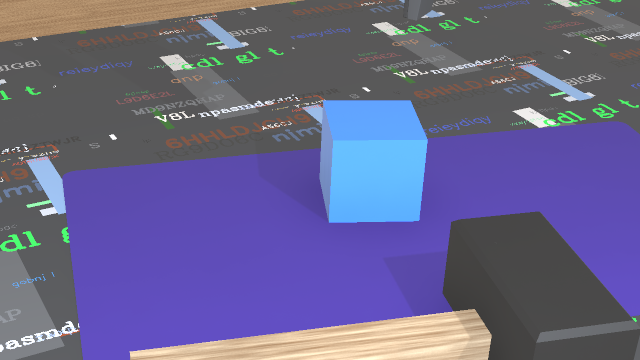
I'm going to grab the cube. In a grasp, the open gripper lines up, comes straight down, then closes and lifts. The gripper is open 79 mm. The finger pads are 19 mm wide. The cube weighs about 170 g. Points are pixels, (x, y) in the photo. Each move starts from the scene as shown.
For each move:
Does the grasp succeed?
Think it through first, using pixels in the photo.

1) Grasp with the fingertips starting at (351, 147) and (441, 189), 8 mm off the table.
Way in: clear.
The fingers overlap it by 49 mm from their tips.
They meet a corner or a slope.
That's too steep for friction to hold.
Answer: No.

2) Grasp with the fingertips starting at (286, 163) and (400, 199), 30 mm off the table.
Way in: clear.
The fingers overlap it by 27 mm from their tips.
They only catch its edge, so the first finger pushes it aside.
Answer: No.

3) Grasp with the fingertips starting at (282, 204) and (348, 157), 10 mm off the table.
Way in: clear.
The fingers overlap it by 47 mm from their tips.
They meet a corner or a slope.
That's too steep for friction to hold.
Answer: No.

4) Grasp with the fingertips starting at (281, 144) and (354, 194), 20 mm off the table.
Way in: a finger hits the cube at (371, 138).
Answer: No.

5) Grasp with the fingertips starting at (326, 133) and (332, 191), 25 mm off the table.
Way in: clear.
The fingers overlap it by 32 mm from their tips.
Width at the pads: 56 mm
Once gripped, the pads press on it head-on.
Weight: about 170 g
Center of mass: (370, 160), 26 mm horizontally from the middle of where it's gripped
The pads can hold that.
Answer: Yes.
